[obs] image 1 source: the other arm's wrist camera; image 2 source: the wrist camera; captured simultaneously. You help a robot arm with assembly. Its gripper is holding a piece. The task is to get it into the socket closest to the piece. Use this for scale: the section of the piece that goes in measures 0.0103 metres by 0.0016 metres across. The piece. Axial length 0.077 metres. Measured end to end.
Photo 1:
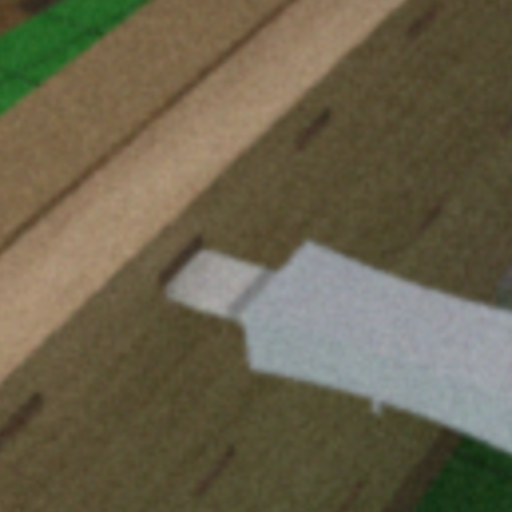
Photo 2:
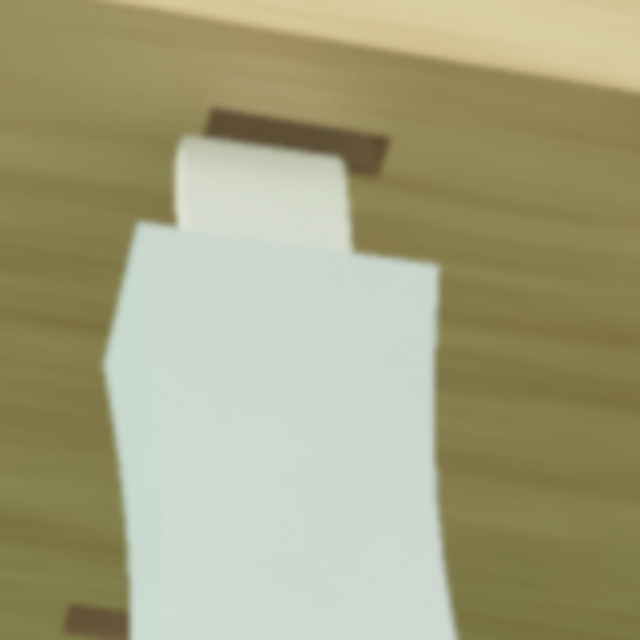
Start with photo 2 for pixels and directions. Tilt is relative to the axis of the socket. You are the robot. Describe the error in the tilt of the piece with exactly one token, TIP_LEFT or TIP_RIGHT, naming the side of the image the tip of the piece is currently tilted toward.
TIP_RIGHT

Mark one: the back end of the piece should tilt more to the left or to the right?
right

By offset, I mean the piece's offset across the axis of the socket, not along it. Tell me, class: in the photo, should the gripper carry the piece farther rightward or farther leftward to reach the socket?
It should carry it farther rightward.

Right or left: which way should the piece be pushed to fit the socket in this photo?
It should be pushed to the right.
